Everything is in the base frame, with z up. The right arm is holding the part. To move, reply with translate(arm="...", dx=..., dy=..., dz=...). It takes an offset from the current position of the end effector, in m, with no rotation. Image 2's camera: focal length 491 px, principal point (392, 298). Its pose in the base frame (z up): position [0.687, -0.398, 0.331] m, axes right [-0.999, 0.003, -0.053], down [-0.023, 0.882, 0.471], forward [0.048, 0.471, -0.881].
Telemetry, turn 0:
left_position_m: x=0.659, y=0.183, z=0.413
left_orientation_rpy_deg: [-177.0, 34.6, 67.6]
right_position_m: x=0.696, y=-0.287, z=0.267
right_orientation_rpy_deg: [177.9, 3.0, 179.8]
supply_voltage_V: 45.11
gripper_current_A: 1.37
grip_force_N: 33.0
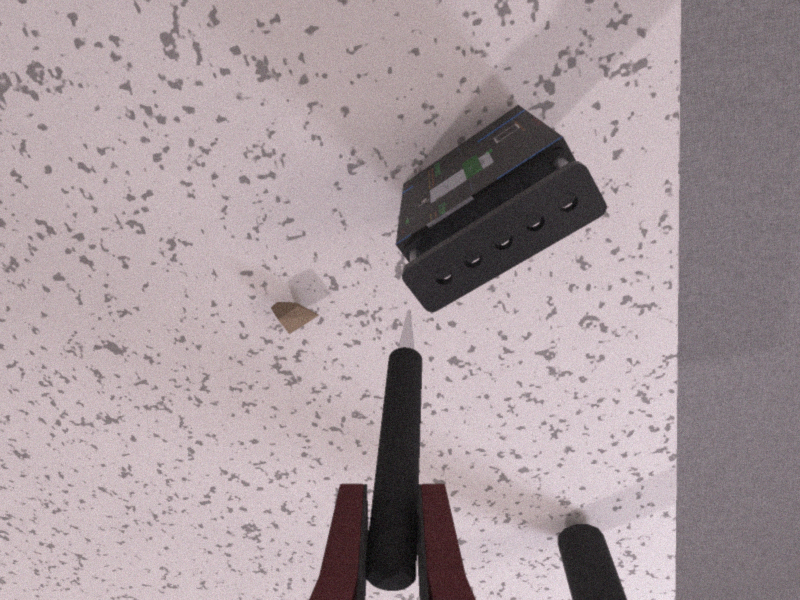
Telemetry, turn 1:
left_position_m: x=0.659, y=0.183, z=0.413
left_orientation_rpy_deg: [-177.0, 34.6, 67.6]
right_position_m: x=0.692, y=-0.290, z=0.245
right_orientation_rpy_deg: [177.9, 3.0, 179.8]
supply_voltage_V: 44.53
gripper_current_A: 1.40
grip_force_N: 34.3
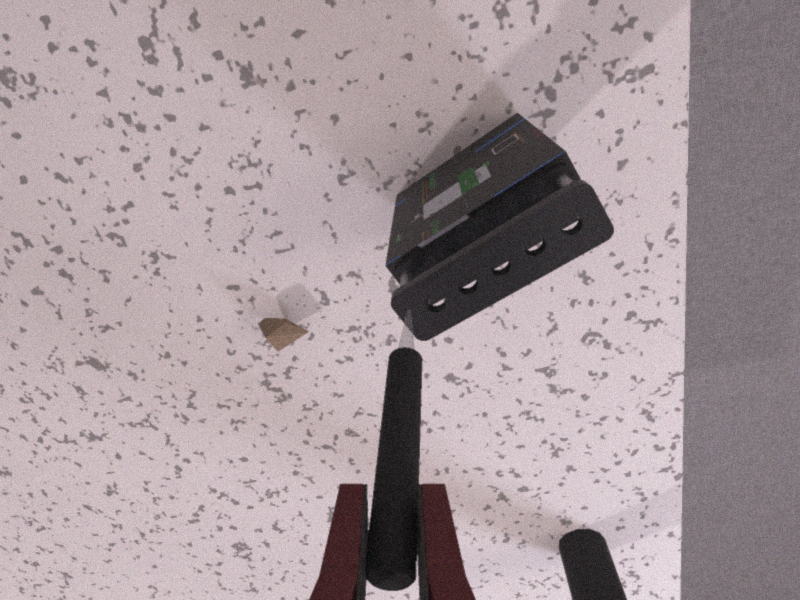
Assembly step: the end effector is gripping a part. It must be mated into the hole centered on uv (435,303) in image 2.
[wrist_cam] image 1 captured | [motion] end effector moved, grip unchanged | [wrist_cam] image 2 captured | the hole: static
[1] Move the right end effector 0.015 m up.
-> translate(arm="right", dx=0.000, dy=0.000, dz=0.015)

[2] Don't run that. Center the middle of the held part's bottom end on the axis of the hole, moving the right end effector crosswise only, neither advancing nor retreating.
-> translate(arm="right", dx=-0.011, dy=0.001, dz=0.000)
